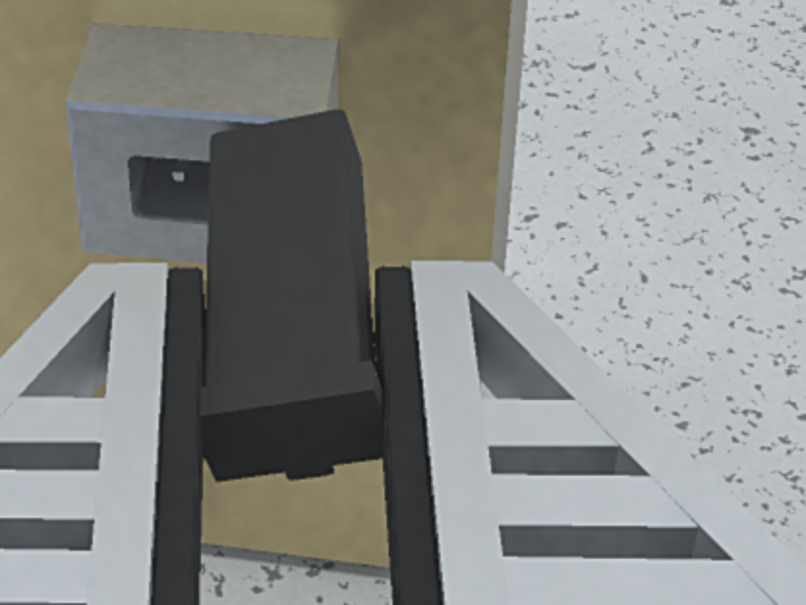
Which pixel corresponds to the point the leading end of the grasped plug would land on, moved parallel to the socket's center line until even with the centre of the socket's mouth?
[287, 139]
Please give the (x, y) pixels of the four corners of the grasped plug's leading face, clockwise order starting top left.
[208, 131], [343, 104], [363, 164], [231, 189]
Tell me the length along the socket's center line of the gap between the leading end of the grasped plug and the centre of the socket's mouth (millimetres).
0.9
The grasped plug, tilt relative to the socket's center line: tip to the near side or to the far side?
near side
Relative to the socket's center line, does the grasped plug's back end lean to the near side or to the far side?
far side
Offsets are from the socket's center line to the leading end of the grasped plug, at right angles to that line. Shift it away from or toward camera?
Away
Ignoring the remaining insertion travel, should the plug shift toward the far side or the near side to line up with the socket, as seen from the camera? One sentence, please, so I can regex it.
It should shift toward the far side.
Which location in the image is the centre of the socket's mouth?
[196, 192]
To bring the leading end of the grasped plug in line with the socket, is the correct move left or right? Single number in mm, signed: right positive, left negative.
-5.2
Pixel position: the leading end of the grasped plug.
[286, 147]
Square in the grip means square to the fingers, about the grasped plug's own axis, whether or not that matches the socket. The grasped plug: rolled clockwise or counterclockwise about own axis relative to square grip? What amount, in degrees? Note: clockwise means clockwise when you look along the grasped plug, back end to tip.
14° counterclockwise
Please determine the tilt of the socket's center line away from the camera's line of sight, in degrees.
43
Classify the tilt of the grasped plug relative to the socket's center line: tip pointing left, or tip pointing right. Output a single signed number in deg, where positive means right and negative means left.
-8
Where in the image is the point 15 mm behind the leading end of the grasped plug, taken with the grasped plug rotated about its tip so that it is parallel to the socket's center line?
[254, 310]
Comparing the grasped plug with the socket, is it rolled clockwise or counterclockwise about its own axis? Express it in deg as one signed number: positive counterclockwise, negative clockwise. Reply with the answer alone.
14
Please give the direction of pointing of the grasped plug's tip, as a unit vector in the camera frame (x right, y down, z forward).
[0.08, -0.64, 0.76]
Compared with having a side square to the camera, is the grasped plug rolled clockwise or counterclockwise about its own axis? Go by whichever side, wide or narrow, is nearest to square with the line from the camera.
counterclockwise
